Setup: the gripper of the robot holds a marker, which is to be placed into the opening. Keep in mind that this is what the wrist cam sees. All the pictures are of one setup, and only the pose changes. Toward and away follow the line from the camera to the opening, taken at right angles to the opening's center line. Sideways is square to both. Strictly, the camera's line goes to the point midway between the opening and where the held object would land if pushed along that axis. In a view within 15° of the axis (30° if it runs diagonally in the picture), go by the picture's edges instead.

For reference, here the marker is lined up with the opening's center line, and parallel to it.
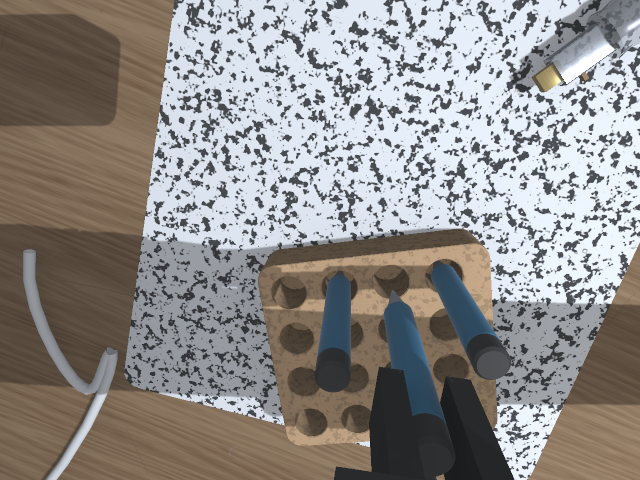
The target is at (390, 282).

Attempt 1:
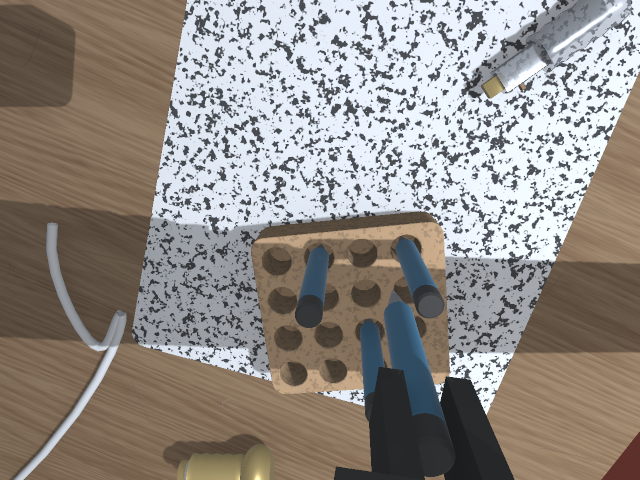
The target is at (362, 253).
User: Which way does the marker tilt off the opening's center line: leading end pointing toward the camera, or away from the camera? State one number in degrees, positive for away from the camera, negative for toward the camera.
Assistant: 0
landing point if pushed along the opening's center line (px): (383, 253)
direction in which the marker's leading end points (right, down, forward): [0.07, -0.27, 0.96]
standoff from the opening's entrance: 55 mm

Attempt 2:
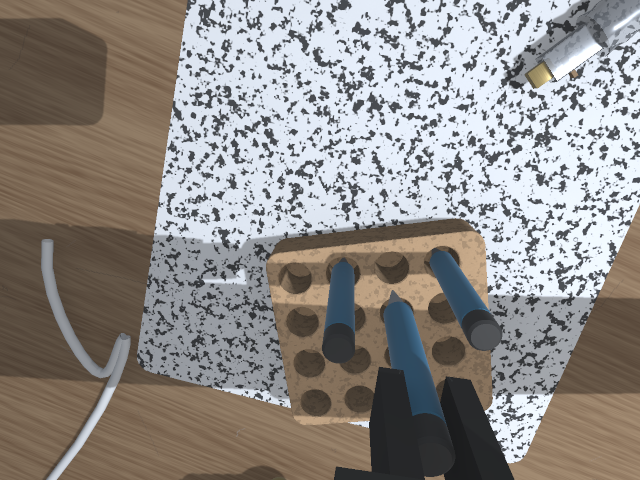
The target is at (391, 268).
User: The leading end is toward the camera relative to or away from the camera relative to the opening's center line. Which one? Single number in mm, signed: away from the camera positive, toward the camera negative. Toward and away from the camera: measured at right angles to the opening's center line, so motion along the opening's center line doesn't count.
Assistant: 2
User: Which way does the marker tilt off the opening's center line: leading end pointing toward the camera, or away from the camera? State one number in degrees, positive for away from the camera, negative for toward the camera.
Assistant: 0
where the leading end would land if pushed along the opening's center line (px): (388, 272)
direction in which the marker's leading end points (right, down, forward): [0.07, -0.27, 0.96]
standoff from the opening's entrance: 25 mm

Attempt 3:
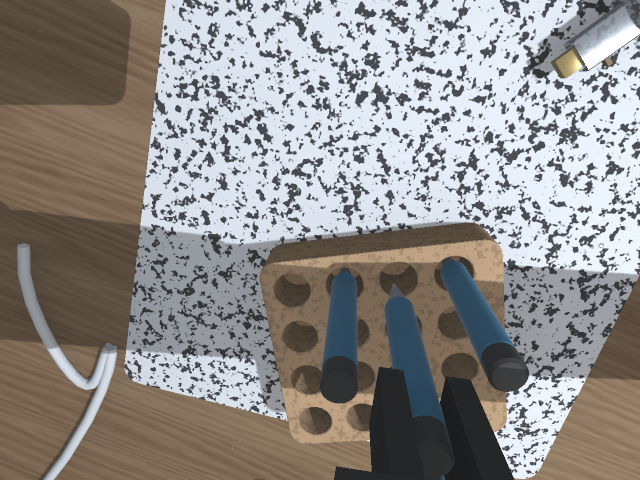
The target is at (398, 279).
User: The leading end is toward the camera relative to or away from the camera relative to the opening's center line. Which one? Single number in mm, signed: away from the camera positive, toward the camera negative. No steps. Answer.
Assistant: 0
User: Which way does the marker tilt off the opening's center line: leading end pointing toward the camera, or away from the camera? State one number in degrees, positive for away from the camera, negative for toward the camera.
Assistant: 0
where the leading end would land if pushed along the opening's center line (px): (393, 281)
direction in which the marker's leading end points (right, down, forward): [0.08, -0.31, 0.95]
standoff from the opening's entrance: 3 mm

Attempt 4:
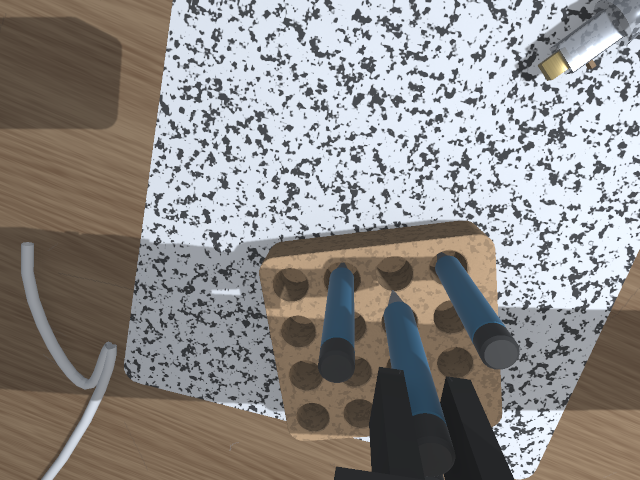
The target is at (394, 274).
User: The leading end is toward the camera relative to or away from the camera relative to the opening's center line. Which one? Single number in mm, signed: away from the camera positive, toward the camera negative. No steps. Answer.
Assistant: 4
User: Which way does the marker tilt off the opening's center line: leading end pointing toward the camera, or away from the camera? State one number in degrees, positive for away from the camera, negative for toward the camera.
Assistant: 0
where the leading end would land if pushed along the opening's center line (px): (391, 284)
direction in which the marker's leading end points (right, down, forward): [0.07, -0.27, 0.96]
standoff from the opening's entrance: 9 mm

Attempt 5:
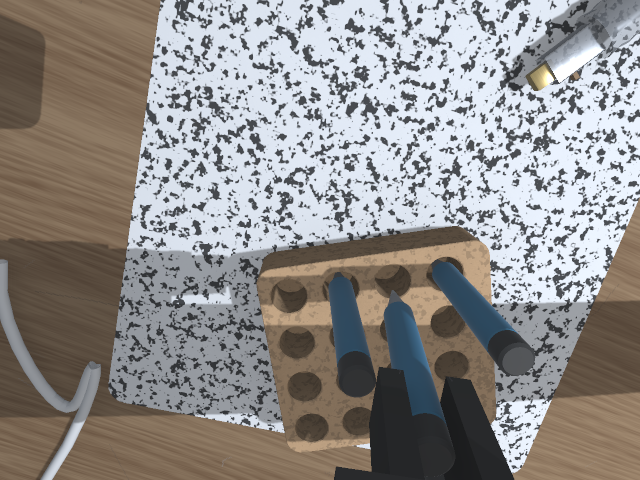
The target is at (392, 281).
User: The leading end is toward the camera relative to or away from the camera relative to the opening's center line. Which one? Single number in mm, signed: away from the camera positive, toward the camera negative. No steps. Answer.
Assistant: 0
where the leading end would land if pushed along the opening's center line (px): (389, 283)
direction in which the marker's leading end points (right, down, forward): [0.07, -0.27, 0.96]
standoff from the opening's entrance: 9 mm

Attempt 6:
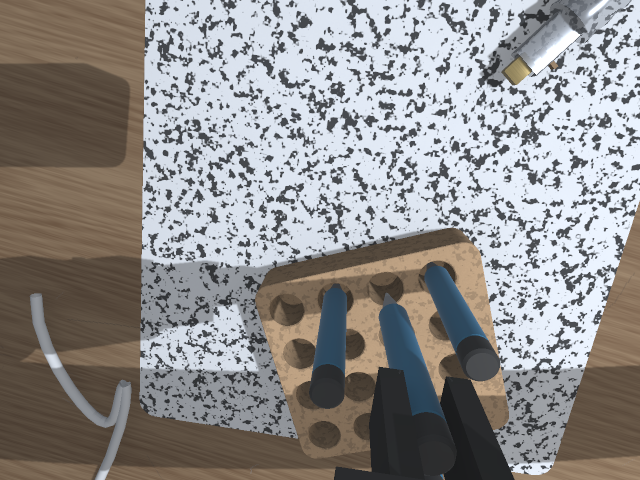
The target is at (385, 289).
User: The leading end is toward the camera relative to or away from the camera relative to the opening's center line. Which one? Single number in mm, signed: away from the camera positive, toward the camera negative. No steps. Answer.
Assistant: -3
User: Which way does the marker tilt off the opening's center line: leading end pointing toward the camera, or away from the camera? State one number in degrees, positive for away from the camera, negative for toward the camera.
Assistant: 1
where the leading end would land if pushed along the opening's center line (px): (384, 284)
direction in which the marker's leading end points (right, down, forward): [0.04, -0.25, 0.97]
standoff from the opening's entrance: 12 mm
